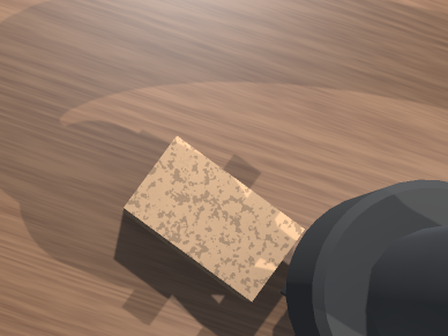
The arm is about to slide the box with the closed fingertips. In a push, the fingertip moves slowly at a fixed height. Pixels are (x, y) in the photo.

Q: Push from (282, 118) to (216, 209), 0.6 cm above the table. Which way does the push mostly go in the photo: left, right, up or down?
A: down

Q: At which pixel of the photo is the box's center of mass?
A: (210, 220)

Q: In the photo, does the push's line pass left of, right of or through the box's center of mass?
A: Through it

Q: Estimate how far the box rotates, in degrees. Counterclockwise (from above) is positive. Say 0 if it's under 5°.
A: 0
